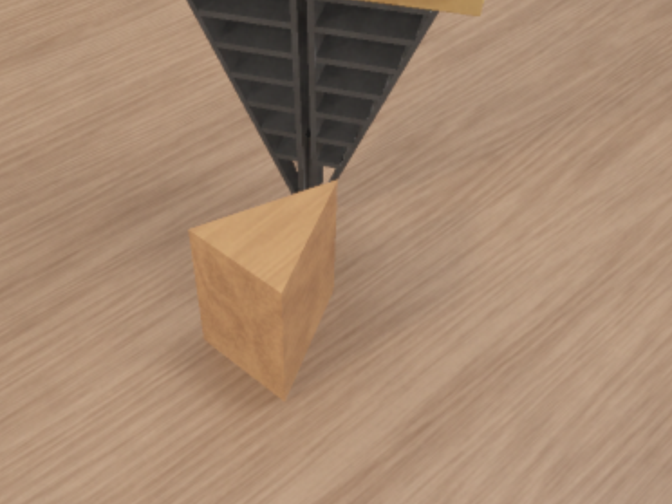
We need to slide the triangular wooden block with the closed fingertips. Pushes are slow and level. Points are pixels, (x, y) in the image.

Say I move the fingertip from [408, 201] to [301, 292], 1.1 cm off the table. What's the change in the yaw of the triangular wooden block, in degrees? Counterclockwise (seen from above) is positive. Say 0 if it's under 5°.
0
